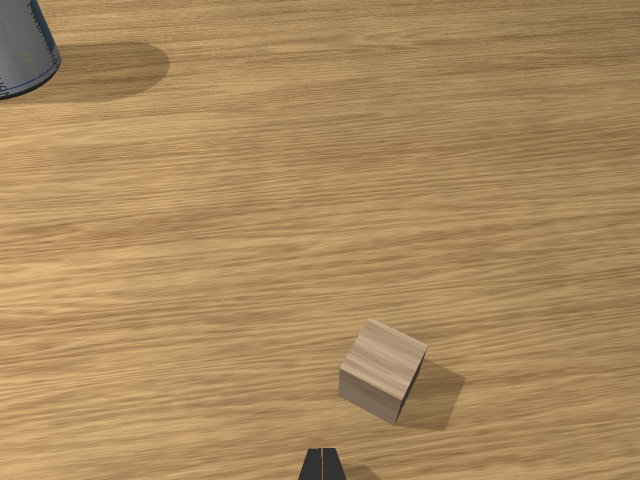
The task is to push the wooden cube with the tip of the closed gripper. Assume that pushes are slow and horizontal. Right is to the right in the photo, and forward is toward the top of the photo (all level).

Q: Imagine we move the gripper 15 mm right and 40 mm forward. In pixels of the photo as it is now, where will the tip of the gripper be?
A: (361, 354)

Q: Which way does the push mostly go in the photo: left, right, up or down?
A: up

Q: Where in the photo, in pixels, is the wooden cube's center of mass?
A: (381, 371)

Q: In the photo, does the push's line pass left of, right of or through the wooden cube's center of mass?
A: Left of it

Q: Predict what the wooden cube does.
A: It slides, and turns clockwise by about 50° (seen from above).

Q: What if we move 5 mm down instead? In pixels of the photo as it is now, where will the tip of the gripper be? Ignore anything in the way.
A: (322, 469)
